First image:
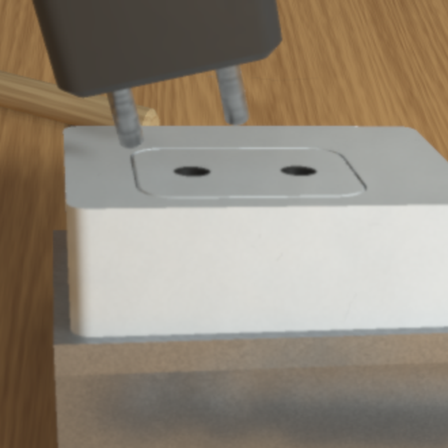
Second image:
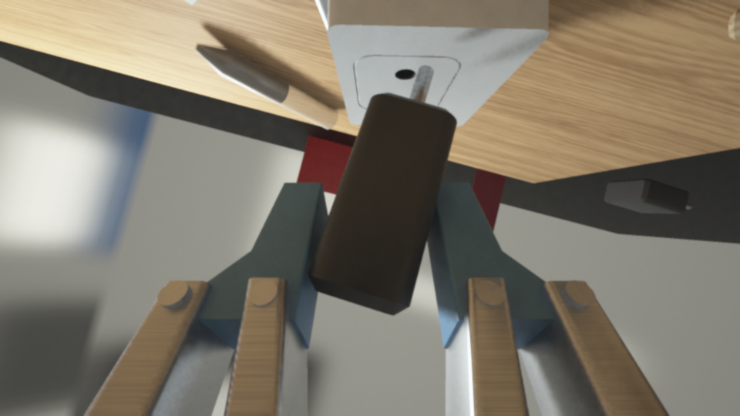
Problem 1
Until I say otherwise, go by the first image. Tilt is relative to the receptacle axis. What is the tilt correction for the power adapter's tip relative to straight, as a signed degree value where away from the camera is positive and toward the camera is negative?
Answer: -17.9°
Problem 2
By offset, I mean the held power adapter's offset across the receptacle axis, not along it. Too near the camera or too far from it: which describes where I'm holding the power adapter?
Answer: Too far from it.
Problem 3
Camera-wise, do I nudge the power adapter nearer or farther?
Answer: nearer
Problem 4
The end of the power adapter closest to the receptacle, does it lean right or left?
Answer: It leans right.
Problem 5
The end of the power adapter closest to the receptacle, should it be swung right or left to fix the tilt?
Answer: It should be swung left.
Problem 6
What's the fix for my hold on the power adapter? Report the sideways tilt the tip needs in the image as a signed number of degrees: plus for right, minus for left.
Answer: -10.6°
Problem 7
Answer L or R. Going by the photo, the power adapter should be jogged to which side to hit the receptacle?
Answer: R
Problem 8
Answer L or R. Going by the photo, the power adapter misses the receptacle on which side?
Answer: L
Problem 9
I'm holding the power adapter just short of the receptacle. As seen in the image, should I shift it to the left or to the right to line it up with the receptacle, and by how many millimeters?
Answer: To the right, 10.8 mm
